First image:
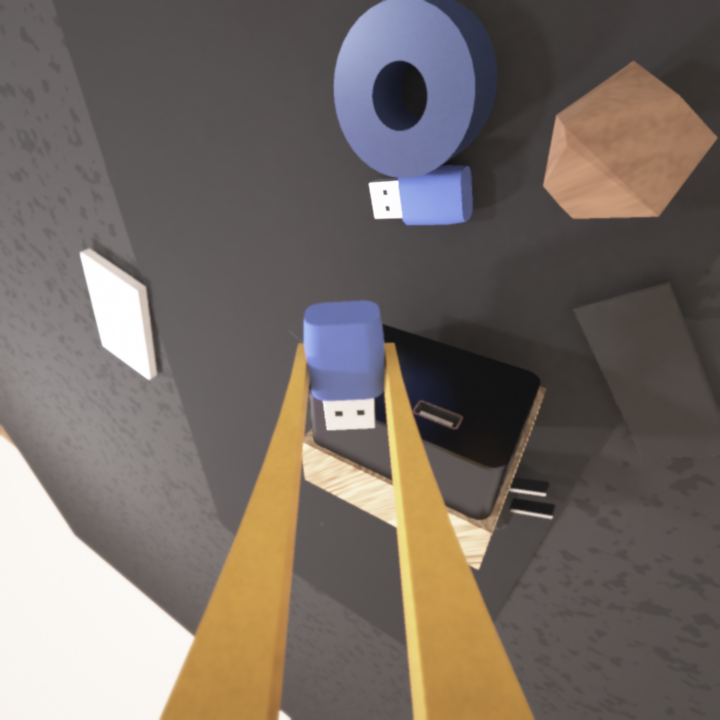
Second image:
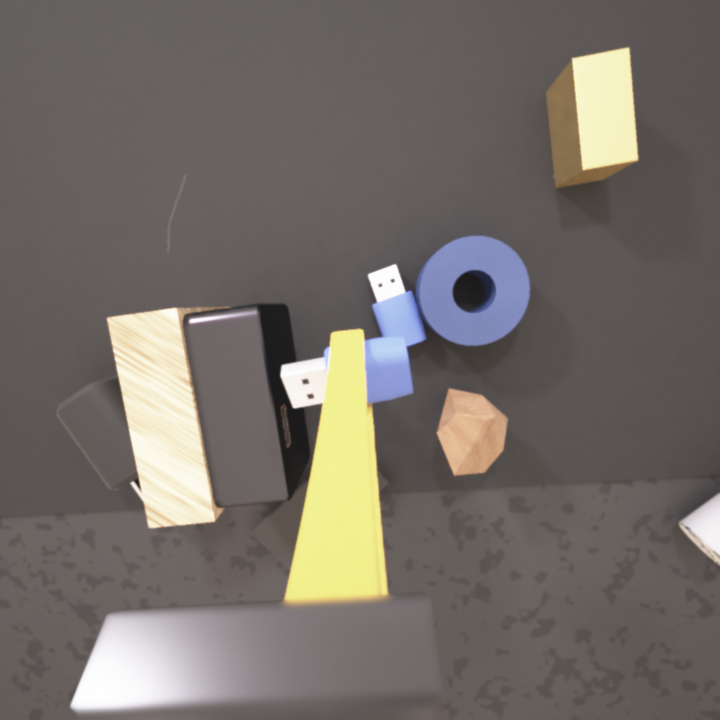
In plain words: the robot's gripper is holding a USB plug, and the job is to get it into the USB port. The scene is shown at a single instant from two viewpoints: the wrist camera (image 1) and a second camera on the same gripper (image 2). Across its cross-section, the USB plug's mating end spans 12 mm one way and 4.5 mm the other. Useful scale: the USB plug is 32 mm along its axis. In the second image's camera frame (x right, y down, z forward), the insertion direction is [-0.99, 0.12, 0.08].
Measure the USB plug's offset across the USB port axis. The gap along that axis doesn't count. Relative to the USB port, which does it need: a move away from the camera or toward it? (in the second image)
away
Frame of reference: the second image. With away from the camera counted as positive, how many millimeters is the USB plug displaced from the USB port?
-24 mm
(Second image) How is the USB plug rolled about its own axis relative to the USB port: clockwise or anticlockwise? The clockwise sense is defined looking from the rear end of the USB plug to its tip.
Anticlockwise
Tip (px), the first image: (351, 423)
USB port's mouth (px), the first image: (437, 414)
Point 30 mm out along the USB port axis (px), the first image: (451, 326)
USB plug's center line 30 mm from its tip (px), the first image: (342, 322)
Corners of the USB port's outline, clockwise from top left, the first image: (420, 401), (461, 417), (455, 428), (413, 411)
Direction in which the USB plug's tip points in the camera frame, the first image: [0.06, 0.80, 0.60]
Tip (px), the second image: (287, 387)
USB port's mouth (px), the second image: (285, 425)
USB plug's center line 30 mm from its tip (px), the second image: (398, 366)
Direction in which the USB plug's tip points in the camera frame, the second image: [-0.98, 0.18, 0.08]
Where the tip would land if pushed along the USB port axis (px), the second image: (260, 390)
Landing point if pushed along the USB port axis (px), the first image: (351, 442)
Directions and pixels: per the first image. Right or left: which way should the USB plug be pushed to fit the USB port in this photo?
It should be pushed to the right.
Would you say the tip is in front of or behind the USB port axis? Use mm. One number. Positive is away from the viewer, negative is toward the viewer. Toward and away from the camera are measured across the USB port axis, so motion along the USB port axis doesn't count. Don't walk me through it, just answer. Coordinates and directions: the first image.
-13
